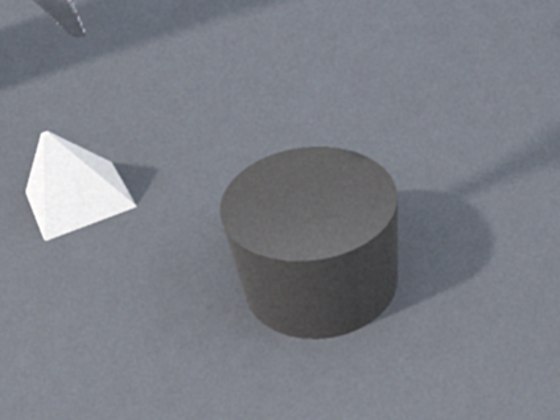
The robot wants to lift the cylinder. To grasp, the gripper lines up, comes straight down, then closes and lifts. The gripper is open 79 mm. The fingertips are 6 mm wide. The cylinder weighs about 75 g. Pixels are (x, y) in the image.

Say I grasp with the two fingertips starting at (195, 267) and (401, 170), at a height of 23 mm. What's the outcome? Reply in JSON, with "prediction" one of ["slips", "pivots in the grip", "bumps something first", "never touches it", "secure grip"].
{"prediction": "secure grip"}
